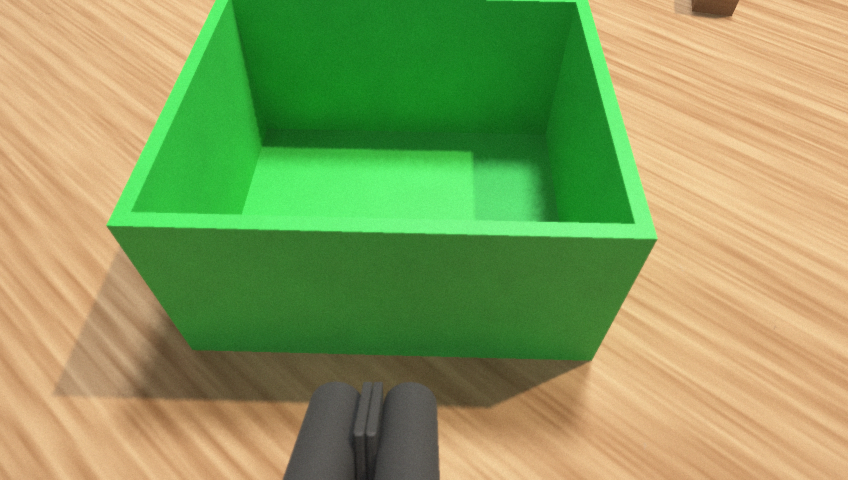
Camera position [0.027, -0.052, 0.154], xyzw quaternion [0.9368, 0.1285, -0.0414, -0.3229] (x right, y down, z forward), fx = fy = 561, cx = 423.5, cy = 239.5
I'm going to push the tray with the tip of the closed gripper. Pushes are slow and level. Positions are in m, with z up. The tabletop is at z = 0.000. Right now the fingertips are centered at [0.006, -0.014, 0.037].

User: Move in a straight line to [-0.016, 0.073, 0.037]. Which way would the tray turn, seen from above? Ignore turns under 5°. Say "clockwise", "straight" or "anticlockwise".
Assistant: straight

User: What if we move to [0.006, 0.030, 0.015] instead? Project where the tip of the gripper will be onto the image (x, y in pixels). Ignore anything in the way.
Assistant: [428, 303]

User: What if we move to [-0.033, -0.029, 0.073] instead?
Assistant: [95, 364]
